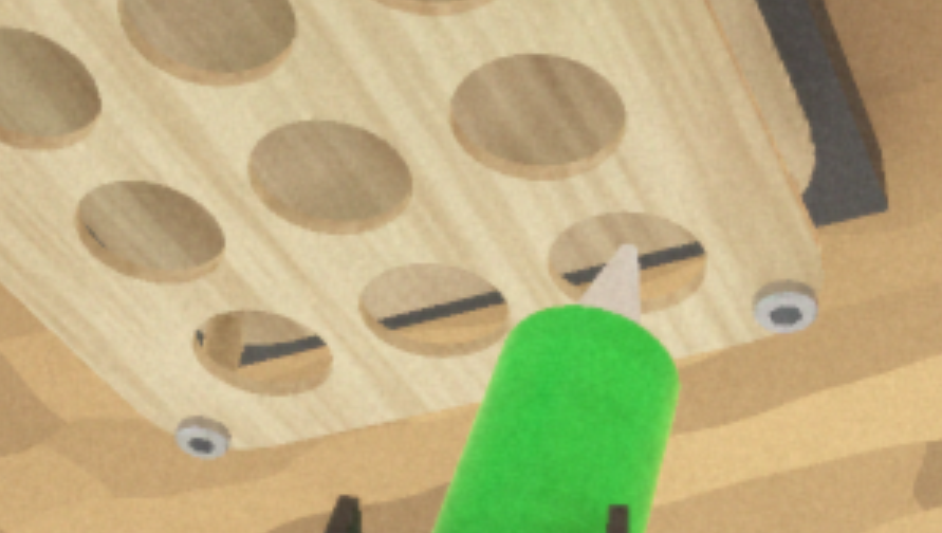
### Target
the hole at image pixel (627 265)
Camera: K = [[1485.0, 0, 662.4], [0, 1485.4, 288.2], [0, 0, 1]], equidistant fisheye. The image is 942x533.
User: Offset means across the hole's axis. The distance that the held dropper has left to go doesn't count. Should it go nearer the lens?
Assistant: No

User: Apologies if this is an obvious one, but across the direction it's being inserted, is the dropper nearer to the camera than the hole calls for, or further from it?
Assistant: nearer

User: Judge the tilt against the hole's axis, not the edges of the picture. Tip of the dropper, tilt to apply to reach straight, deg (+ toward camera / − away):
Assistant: 11°

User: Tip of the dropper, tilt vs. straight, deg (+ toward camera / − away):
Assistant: -11°

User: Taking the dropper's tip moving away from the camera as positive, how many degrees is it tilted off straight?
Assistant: 11°

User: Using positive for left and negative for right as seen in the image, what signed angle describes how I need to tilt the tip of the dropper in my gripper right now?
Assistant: 10°

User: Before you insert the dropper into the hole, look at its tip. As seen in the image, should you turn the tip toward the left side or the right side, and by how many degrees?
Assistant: The left side, 10 degrees
